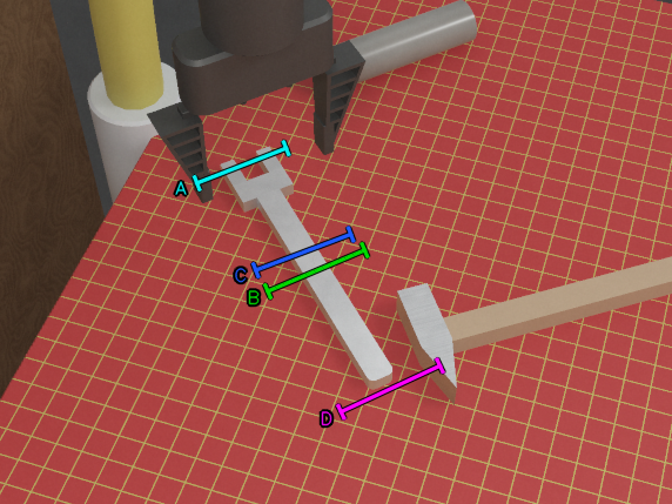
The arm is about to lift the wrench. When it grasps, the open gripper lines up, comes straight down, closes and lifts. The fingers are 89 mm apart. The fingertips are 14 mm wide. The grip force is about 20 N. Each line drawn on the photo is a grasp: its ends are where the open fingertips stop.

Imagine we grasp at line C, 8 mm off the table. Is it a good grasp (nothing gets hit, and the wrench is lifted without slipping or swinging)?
Yes
